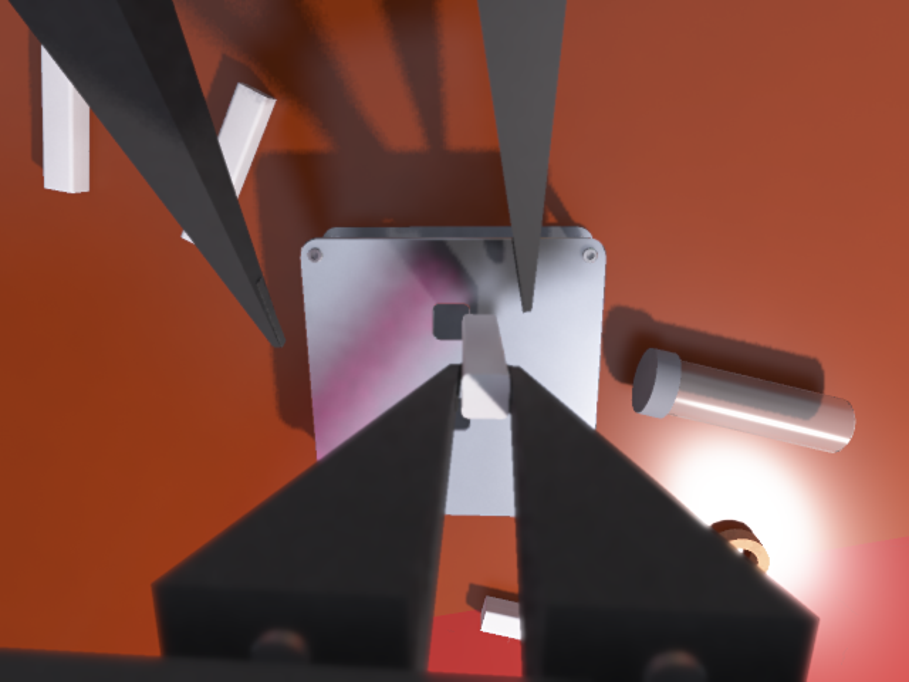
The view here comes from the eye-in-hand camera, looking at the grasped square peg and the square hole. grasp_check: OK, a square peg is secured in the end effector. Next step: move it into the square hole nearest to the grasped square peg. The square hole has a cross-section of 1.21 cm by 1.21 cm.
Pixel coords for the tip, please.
(479, 331)
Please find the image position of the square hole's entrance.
(451, 321)
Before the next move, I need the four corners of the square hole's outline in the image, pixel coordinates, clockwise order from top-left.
(432, 304), (469, 304), (469, 339), (433, 339)
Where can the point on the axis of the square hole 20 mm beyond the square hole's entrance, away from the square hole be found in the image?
(447, 339)
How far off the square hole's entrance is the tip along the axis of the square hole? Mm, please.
9.2 mm
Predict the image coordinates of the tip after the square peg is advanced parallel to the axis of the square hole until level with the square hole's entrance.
(480, 323)
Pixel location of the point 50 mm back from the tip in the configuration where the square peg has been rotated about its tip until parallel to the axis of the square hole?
(475, 388)
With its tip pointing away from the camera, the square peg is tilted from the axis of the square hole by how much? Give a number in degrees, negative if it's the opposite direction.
1
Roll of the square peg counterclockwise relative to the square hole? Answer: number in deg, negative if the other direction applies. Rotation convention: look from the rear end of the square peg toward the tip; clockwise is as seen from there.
-1
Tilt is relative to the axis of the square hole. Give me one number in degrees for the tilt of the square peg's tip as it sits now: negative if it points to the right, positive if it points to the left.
+2°
